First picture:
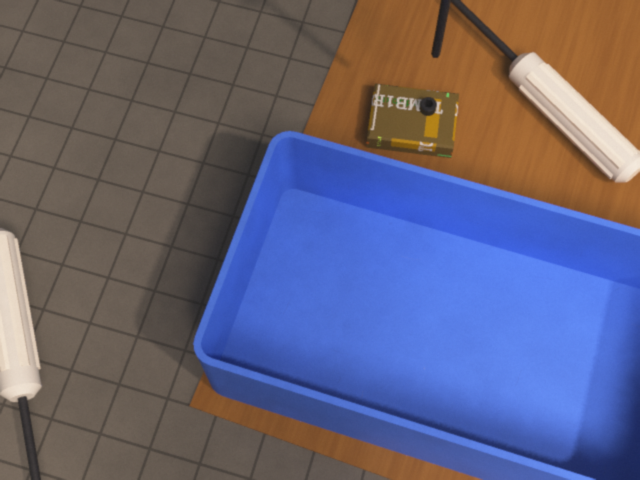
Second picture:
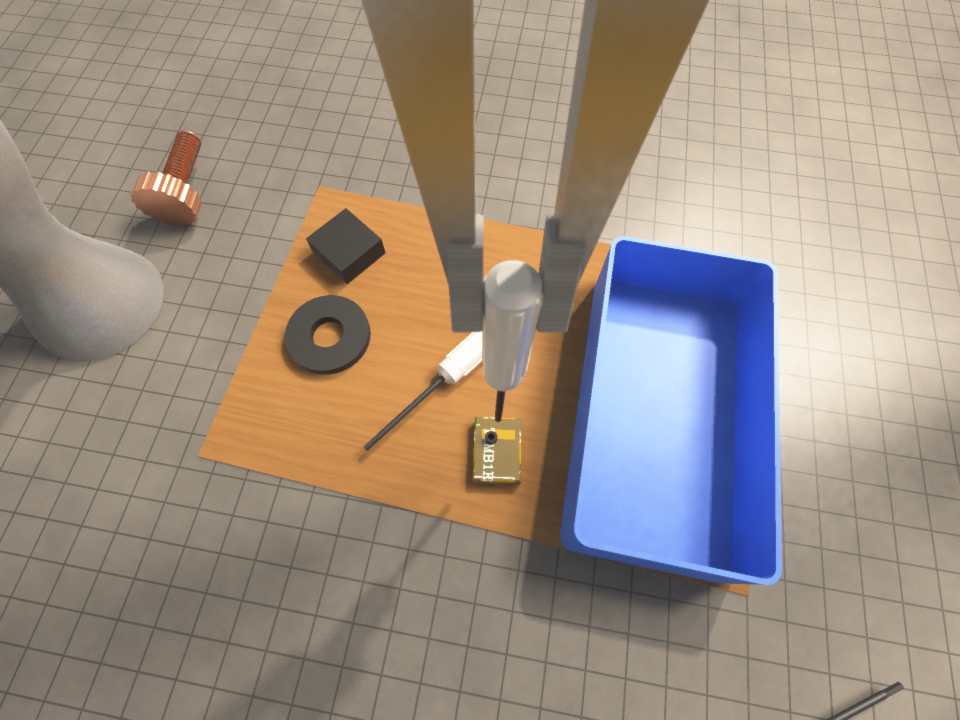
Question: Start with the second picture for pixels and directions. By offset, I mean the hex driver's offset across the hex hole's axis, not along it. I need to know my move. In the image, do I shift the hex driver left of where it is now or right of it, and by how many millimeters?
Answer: Left of it, 2.5 mm
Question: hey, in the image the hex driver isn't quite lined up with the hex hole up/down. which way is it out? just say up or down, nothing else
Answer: down
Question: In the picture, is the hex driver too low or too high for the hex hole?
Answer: It's too low in the picture.
